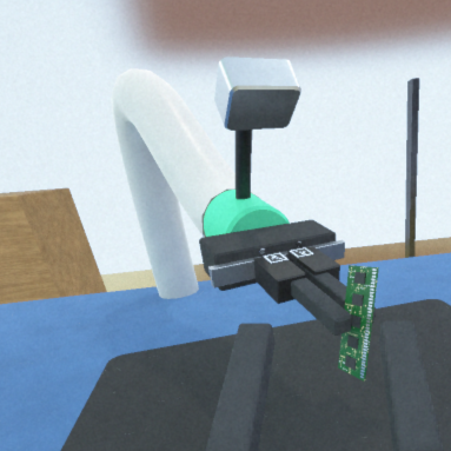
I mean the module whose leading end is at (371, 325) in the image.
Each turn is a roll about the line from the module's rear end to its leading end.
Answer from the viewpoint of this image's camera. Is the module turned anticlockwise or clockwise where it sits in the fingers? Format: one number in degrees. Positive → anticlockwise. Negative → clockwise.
-17
